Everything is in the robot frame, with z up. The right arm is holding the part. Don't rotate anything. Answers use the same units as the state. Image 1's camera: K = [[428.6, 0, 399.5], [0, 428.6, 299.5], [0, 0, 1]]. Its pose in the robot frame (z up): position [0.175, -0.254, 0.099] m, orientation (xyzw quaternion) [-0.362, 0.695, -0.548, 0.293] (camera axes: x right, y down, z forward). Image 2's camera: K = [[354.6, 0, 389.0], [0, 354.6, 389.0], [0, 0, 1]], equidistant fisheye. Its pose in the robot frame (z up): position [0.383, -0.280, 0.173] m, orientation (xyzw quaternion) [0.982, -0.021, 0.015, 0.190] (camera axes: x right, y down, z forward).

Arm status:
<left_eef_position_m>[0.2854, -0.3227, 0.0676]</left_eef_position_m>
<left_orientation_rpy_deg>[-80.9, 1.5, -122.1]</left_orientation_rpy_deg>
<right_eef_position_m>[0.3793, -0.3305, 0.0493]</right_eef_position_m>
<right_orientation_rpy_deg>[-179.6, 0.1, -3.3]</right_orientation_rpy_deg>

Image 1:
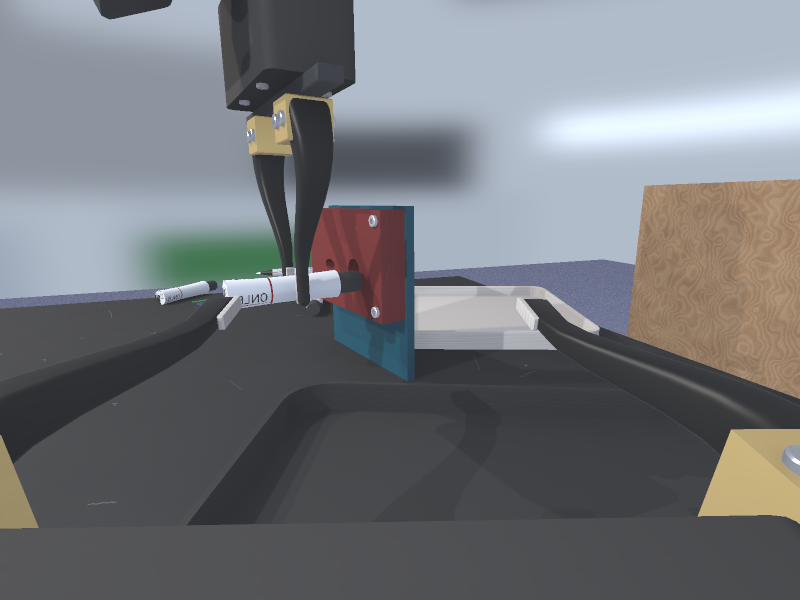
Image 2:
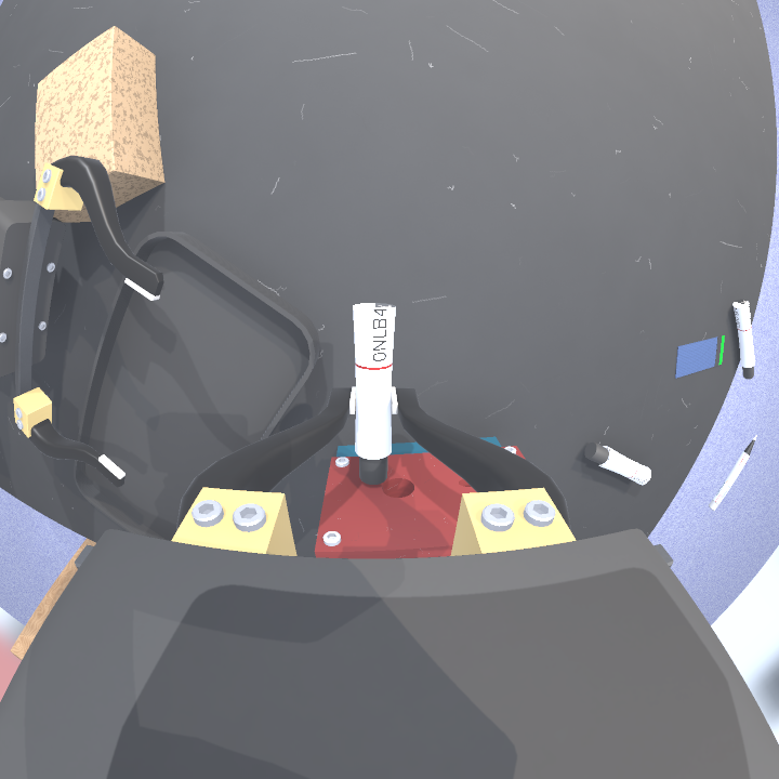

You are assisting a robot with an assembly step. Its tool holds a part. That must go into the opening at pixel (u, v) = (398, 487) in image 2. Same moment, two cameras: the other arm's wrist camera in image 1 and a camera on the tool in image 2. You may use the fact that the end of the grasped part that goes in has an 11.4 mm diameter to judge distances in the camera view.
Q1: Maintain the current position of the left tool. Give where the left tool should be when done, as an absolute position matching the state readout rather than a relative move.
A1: [0.2854, -0.3227, 0.0676]
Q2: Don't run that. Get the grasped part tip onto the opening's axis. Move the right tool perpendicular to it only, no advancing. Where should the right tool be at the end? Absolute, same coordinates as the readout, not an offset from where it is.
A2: [0.3891, -0.3305, 0.0537]
